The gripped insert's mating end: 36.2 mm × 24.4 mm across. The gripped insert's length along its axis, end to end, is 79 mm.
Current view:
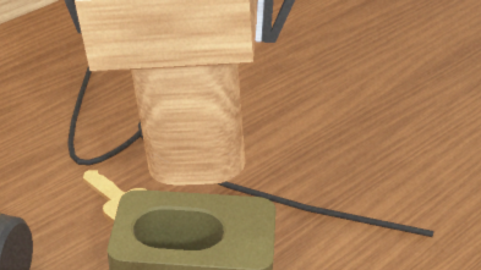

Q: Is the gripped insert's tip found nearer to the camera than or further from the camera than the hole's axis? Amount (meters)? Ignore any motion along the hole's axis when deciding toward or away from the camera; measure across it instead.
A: 0.001 m nearer

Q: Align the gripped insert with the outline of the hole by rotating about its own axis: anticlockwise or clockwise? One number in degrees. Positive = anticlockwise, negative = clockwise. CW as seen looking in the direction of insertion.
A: 0

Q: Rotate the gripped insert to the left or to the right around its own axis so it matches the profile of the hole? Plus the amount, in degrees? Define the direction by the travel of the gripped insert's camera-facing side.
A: 0°

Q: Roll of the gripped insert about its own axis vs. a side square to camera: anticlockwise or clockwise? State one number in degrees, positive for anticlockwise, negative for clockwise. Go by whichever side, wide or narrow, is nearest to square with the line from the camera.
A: -10

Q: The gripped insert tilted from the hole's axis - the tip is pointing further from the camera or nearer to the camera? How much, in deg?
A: 1° nearer

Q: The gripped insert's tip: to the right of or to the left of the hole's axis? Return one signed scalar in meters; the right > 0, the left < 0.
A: 0.007

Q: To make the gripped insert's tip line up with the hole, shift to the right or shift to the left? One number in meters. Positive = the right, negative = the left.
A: -0.007

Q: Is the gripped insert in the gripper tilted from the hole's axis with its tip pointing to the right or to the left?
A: Right

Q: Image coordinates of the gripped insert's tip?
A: [197, 166]

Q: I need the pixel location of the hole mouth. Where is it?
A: [178, 227]

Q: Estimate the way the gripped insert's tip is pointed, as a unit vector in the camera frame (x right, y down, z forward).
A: [0.12, 0.69, 0.72]

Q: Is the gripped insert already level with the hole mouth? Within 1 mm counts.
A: No

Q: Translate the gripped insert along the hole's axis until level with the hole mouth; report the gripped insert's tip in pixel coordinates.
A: [196, 228]
